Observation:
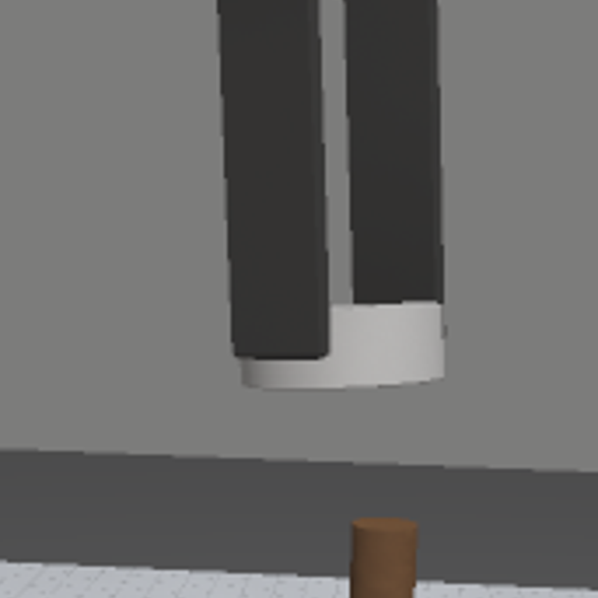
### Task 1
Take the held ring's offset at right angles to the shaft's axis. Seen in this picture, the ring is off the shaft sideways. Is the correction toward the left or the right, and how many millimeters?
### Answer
Toward the right, 8.1 mm

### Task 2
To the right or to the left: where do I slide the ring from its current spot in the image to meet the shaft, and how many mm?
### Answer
To the right, 8.1 mm

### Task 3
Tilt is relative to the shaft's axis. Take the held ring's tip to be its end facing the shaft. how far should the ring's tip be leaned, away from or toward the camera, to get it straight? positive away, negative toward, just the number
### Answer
+2°

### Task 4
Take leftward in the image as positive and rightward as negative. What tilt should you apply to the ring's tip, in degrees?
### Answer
4°

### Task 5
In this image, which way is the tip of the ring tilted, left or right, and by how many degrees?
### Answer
Right, 4 degrees

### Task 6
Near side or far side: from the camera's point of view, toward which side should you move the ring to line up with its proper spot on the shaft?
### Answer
Far side
